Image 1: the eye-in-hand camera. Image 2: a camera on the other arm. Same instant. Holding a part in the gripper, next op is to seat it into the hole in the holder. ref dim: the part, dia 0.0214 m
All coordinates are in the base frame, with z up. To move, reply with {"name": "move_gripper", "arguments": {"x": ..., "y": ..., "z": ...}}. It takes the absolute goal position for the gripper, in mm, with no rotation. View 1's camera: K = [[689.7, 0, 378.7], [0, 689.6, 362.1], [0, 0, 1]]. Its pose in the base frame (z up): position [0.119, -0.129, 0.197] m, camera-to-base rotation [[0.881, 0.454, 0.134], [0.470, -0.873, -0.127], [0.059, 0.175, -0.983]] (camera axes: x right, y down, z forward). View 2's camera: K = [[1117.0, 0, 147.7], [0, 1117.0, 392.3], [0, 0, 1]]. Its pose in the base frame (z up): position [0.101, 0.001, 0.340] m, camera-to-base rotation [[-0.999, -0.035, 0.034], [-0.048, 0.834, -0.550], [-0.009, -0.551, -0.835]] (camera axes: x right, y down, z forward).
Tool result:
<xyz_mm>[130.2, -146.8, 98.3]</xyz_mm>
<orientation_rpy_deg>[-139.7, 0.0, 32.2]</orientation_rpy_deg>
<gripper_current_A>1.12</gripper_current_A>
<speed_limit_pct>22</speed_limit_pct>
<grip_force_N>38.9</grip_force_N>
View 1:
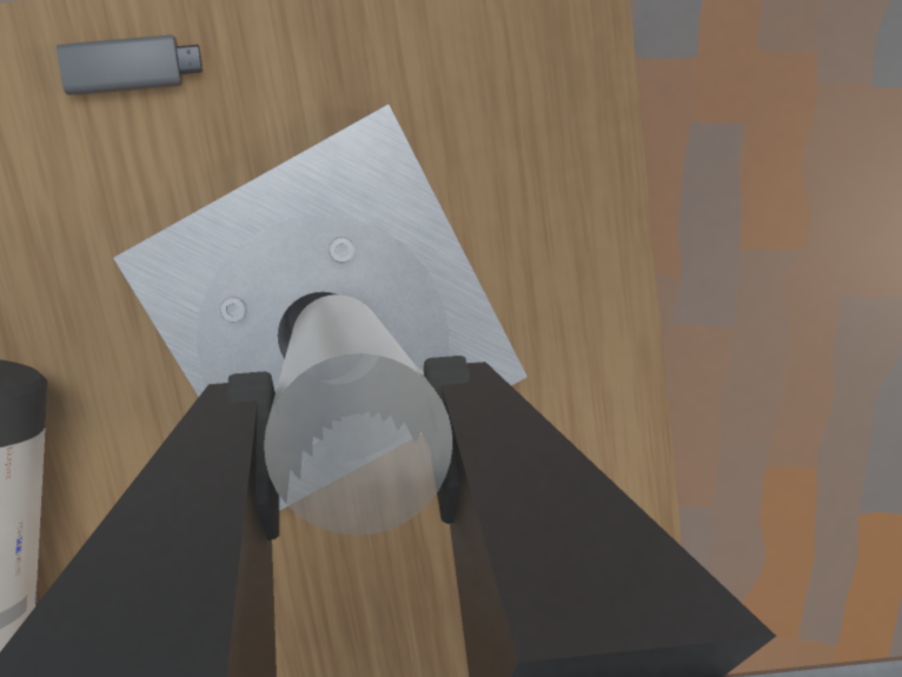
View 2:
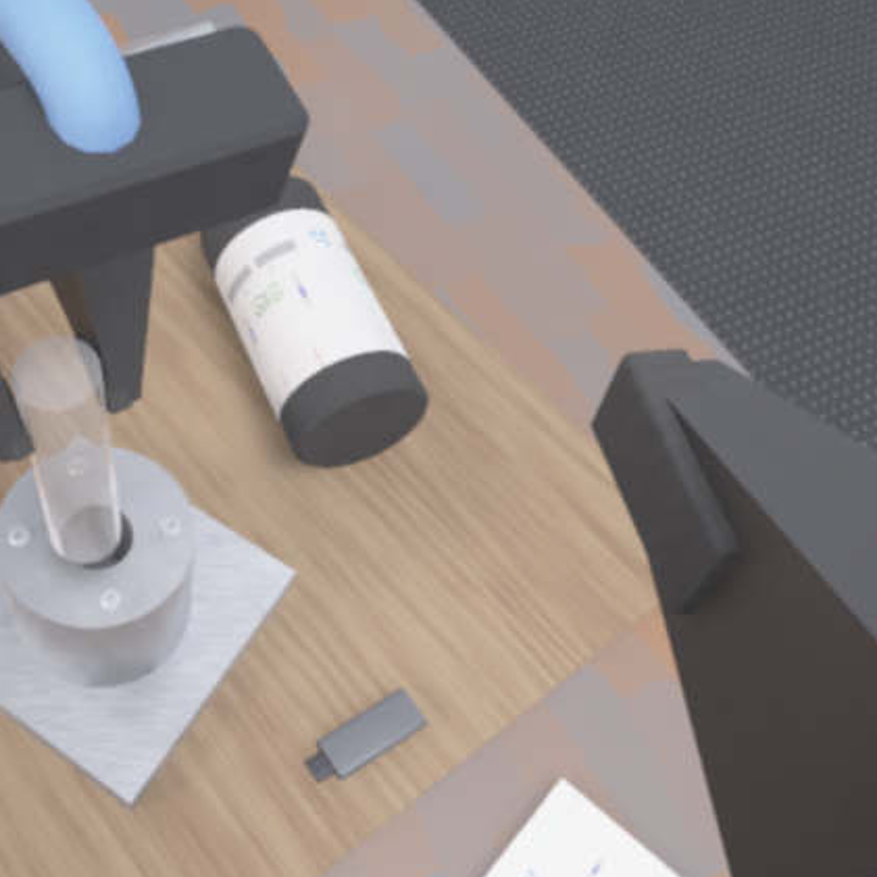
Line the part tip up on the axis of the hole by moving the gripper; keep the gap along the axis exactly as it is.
{"name": "move_gripper", "arguments": {"x": 127.1, "y": -148.7, "z": 98.3}}
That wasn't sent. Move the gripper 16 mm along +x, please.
{"name": "move_gripper", "arguments": {"x": 146.2, "y": -146.8, "z": 98.3}}
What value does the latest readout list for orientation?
[-139.7, 0.0, 32.2]
